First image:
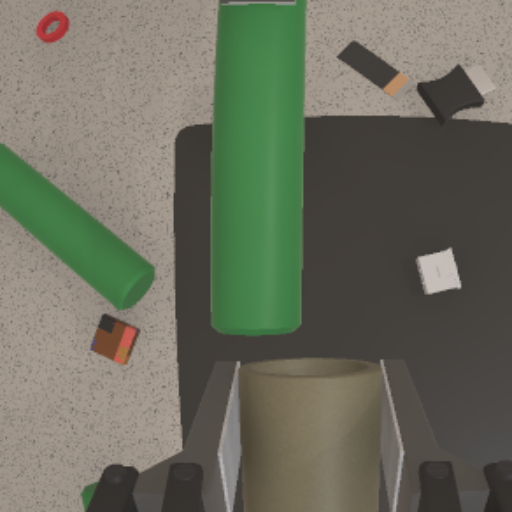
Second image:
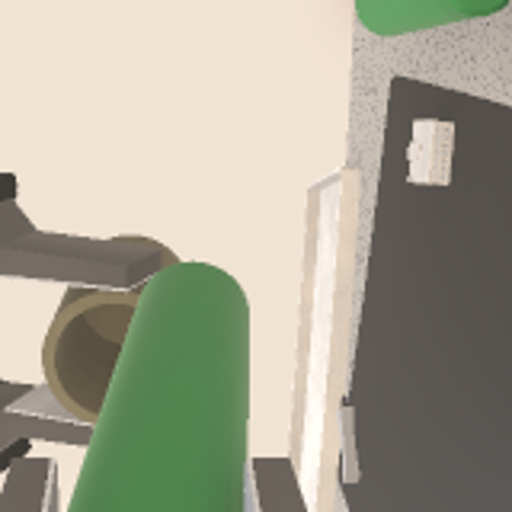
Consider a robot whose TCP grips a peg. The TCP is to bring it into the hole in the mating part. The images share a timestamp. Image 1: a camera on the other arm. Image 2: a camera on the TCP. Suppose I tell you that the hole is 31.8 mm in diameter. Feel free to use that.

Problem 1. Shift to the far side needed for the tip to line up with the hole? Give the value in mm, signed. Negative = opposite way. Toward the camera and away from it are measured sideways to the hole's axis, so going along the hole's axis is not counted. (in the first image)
-21.0

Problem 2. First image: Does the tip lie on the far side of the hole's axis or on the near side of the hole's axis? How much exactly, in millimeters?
far side, 21.0 mm

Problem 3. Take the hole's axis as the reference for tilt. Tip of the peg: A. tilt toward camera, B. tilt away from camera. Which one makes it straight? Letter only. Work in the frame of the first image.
A

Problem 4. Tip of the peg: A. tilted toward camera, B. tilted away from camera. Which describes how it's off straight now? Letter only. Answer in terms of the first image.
B

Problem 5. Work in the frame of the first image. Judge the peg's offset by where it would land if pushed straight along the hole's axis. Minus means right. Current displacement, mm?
15.2 mm

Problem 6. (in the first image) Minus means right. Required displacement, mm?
-15.2 mm

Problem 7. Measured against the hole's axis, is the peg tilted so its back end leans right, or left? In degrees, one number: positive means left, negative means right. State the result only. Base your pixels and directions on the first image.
-1
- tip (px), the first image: (256, 330)
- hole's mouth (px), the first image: (310, 366)
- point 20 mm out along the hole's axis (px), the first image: (309, 291)
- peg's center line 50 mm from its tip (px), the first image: (257, 167)
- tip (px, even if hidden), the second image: (193, 312)
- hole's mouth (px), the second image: (115, 361)
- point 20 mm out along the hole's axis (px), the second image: (108, 390)
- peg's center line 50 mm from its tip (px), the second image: (179, 393)
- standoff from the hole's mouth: 8.4 mm
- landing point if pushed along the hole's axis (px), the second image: (194, 302)
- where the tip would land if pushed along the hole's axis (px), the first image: (256, 357)

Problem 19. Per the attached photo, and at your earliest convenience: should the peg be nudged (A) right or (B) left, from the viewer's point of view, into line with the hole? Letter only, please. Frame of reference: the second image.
B
